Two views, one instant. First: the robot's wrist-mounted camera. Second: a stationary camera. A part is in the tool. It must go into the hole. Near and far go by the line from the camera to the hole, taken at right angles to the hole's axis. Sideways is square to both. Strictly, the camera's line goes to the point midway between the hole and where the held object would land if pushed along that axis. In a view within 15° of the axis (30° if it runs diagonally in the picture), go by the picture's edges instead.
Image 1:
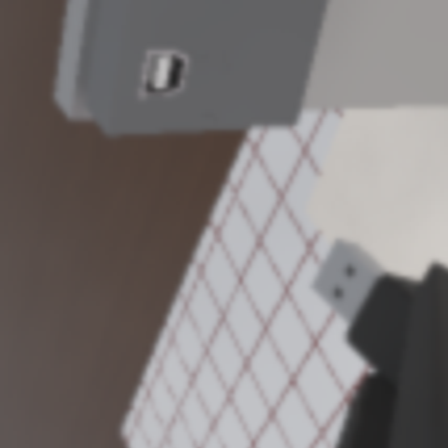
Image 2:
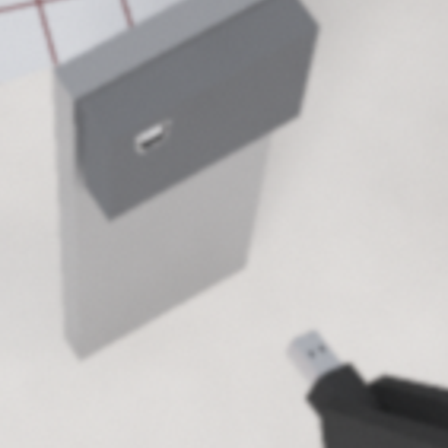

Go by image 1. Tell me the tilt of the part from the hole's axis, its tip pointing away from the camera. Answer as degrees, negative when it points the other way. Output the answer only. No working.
+3
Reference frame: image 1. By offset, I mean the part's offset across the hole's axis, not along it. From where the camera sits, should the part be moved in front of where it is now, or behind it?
behind
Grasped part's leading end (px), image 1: (341, 266)
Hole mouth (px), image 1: (164, 73)
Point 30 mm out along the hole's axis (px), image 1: (234, 144)
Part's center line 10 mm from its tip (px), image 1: (379, 303)
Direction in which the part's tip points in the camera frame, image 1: [-0.59, -0.43, 0.68]
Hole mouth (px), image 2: (152, 137)
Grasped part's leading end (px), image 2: (298, 342)
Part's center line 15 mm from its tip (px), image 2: (333, 388)
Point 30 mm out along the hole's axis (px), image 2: (215, 227)
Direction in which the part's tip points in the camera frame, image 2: [-0.56, -0.79, 0.26]
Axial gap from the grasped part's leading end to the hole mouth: 6.8 cm
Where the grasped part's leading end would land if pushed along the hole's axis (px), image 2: (152, 132)
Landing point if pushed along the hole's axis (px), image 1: (153, 74)
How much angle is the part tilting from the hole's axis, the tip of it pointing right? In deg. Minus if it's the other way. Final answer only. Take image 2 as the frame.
-2
